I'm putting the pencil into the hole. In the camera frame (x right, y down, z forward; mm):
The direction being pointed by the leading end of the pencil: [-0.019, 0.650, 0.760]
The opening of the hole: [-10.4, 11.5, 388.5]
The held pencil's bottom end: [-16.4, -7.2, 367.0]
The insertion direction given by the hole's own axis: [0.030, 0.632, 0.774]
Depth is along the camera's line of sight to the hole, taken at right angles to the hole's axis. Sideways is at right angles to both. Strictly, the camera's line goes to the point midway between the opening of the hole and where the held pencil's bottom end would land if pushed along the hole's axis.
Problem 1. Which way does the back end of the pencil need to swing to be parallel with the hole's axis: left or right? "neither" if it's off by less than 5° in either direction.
neither

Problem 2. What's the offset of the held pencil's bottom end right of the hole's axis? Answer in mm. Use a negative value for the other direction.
-5

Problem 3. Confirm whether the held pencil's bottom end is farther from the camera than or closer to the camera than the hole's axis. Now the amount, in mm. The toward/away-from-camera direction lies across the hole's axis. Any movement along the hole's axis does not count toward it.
1 mm farther

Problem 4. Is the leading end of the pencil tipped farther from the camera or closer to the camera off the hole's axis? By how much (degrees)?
1° closer
